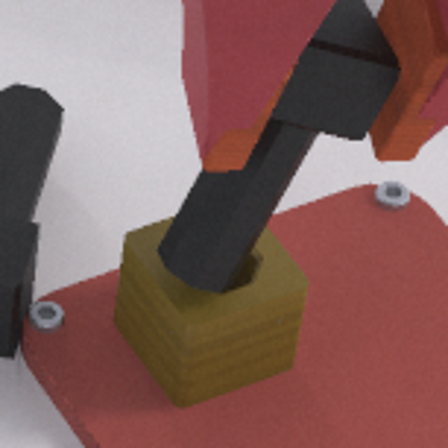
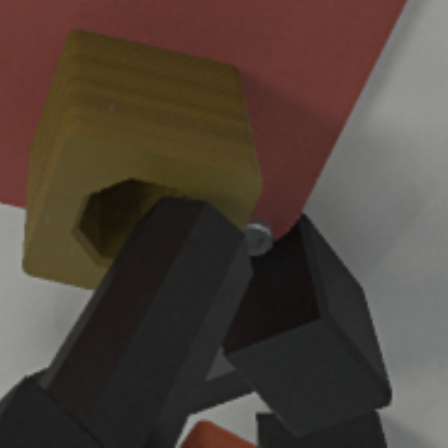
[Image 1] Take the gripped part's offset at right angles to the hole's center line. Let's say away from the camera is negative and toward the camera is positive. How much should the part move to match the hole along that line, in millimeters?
-5.2 mm
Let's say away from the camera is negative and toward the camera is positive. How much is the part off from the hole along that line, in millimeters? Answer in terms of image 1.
+5.2 mm
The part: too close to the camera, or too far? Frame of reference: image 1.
Too close
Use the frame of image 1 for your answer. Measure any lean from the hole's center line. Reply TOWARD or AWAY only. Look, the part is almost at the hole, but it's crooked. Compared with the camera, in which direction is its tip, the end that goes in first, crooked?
TOWARD
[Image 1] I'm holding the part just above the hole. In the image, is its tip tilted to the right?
No
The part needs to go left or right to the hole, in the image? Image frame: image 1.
Right
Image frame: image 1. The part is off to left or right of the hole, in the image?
Left
